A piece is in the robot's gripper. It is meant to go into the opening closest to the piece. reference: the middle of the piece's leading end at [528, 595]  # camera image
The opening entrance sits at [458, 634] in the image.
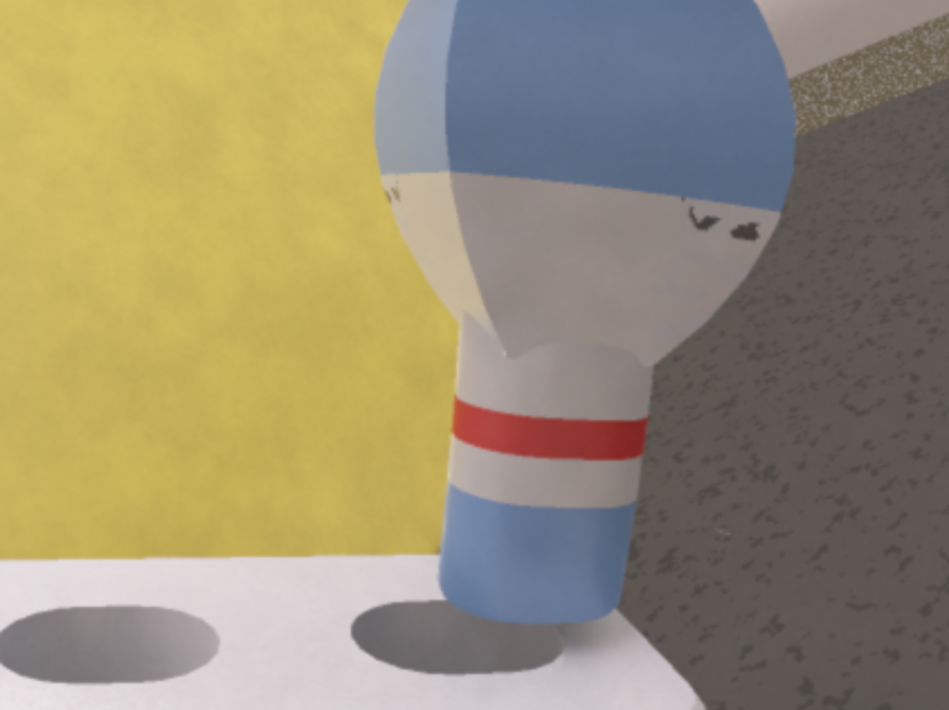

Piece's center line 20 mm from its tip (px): [557, 356]
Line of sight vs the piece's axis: 68.7 degrees
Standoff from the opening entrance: 0.28 cm
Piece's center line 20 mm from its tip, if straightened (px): [555, 356]
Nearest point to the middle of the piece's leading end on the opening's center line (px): [462, 602]
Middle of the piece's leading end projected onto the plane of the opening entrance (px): [524, 626]
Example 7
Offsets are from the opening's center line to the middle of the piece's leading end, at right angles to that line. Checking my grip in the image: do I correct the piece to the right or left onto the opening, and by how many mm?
Left, 5.4 mm
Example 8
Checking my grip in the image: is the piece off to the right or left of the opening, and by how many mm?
Right, 5.4 mm
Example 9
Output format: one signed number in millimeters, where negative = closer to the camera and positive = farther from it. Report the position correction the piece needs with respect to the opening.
-3.3
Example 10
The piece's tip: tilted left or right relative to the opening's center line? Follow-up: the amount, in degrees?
0.5 degrees left
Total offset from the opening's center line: 0.63 cm
